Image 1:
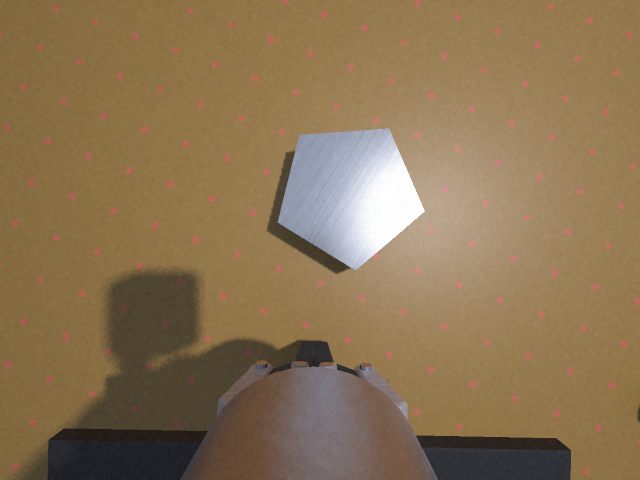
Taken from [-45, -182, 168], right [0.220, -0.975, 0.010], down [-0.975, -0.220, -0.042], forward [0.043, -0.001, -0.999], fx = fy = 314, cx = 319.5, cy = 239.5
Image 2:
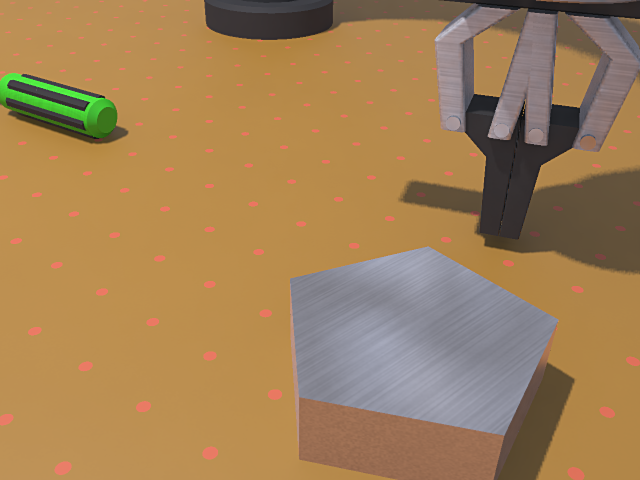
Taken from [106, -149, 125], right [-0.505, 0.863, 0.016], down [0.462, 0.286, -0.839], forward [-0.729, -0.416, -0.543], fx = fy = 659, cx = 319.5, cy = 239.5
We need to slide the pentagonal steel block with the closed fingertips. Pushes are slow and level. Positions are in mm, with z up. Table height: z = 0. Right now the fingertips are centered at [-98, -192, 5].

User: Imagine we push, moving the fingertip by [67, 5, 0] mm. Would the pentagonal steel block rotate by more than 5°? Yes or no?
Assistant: No

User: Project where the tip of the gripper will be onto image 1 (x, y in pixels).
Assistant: [332, 230]
